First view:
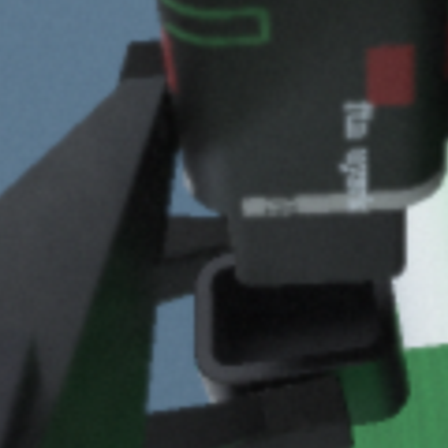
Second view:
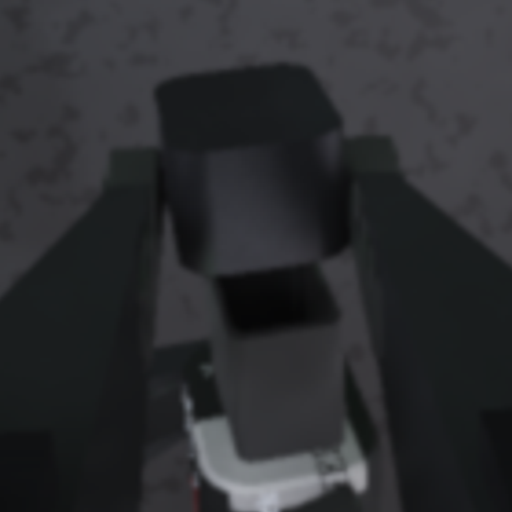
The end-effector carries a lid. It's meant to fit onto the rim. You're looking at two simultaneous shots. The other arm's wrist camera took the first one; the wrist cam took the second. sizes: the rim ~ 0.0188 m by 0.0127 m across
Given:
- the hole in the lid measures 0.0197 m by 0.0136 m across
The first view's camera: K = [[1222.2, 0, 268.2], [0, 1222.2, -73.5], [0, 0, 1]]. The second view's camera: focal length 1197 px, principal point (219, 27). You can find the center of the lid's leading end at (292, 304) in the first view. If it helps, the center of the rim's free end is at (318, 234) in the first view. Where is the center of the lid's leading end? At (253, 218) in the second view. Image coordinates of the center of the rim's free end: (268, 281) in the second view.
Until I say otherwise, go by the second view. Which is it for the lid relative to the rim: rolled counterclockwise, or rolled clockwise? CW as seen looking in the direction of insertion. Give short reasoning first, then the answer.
Across its leading end, its midline runs from (172, 230) to (334, 207)
Matched to the rim, that would run from (172, 232) to (334, 205)
So it's rolled about 3° clockwise
Answer: Clockwise

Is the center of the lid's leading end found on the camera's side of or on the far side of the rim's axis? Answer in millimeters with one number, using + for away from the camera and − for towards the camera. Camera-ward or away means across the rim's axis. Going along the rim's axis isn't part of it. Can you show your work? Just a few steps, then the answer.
The second view: leading end at (253, 218), rim at (268, 281)
The first view: leading end at (292, 304), rim at (318, 234)
Let g be the gap along the axis, d the offset away from the second view's camera, and s the offset to the right in the second view
s ≈ -1.2 mm
In the second view it looks 6.6 mm out along the axis: 0.82 g + 0.58 d = 6.6
In the first view it looks -3.5 mm across the axis (right is positive): 0.99 d - 0.17 s = -3.5
Solving: g = 10.7 mm, d = -3.7 mm
Answer: -3.7

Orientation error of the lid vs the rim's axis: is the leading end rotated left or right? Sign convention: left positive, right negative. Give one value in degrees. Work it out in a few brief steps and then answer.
Leading end at (253, 218)
10 mm back along its center line: (245, 131)
If it were straight, that would be at (248, 136)
The difference has a component of 2.5 px left
At about 9.63 px/mm, that's 2.5 / 9.63 = 0.3 mm
Its back end leans asin(0.3 / 10) = 2° that way, so its leading end points right
Answer: -2

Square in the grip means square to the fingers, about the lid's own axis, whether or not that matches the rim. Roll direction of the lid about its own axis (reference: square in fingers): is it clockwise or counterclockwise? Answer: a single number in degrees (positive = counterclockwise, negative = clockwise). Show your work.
Across its leading end, its midline runs from (172, 230) to (334, 207)
Square in the fingers, that would run from (171, 225) to (336, 211)
So it's rolled about 7° counterclockwise
Answer: 7

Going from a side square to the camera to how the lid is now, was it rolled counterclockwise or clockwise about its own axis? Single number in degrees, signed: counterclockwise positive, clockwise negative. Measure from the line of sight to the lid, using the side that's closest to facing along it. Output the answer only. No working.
6

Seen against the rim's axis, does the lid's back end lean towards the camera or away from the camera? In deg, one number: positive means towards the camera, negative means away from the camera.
-7

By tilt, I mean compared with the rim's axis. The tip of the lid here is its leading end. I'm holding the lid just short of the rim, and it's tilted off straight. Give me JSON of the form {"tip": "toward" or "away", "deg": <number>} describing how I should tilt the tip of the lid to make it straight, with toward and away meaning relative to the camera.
{"tip": "away", "deg": 7}
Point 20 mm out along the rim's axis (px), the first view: (324, 333)
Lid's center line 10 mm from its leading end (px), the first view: (306, 351)
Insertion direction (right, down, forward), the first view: [-0.06, -0.77, -0.64]
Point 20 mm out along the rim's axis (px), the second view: (258, 125)
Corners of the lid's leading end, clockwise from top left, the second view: (163, 185), (313, 165), (360, 257), (182, 283)
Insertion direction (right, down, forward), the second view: [0.07, 0.92, 0.39]
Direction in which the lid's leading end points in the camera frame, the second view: [0.10, 0.95, 0.28]
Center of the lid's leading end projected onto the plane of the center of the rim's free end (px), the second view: (259, 302)
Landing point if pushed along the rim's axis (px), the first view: (288, 249)

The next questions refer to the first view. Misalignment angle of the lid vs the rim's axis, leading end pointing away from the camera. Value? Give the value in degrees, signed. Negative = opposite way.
0
